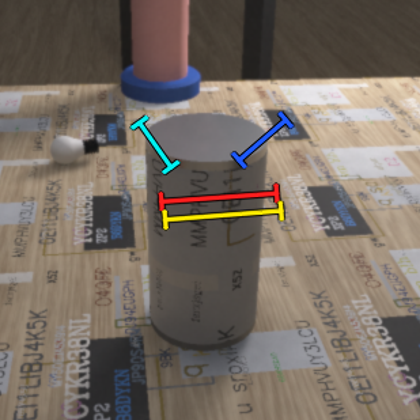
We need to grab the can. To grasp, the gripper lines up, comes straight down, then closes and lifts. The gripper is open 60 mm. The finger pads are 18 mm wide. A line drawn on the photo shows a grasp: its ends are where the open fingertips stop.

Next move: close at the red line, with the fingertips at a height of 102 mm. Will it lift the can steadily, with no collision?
No.
